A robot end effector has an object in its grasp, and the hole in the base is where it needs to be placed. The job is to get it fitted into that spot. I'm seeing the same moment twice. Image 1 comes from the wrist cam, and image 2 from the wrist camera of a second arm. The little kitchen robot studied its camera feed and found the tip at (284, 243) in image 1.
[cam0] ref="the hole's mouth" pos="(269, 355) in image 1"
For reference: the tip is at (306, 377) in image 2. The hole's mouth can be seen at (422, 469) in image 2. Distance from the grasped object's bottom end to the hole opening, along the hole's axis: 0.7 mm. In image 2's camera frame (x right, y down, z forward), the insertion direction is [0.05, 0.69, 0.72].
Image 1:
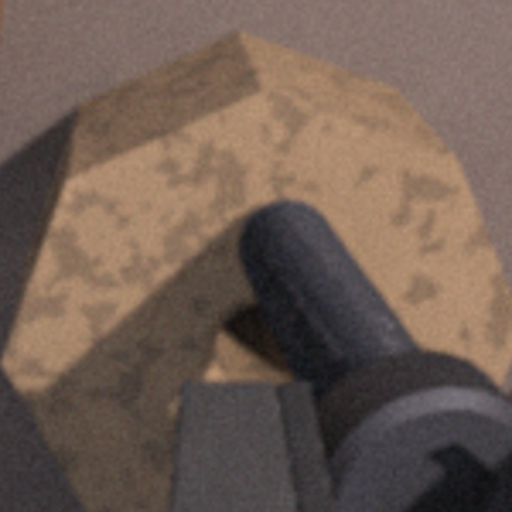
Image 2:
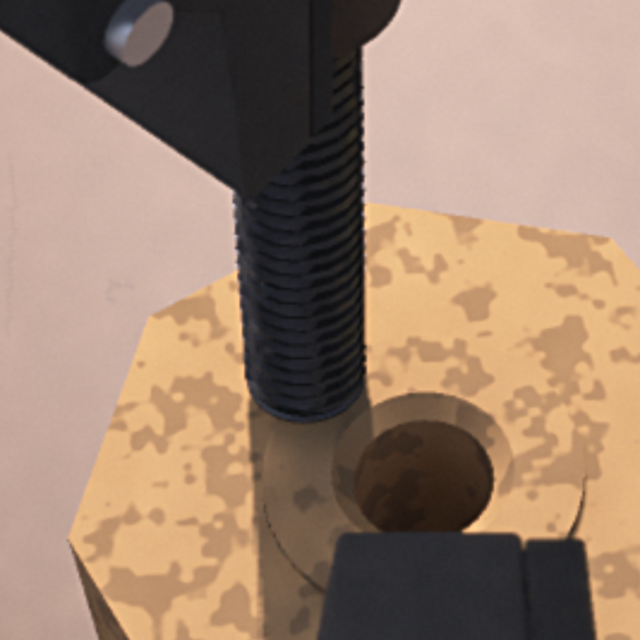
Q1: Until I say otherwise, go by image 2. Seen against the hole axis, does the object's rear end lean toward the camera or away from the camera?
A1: Away
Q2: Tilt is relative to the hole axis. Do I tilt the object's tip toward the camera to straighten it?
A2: No.
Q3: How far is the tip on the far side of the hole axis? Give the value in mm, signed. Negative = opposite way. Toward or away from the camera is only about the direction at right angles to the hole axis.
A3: 11.4
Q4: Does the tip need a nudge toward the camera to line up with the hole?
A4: Yes
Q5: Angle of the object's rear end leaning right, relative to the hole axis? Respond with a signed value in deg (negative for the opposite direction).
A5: 4
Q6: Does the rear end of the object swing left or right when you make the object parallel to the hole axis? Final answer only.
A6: Left
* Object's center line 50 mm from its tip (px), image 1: (404, 447)
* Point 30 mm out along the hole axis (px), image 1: (298, 479)
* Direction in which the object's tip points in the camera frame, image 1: [-0.09, -0.24, 0.97]
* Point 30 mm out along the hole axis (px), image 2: (404, 275)
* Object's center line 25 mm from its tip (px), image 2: (298, 200)
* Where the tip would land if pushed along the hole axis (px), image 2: (306, 381)
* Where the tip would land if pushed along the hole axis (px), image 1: (283, 241)
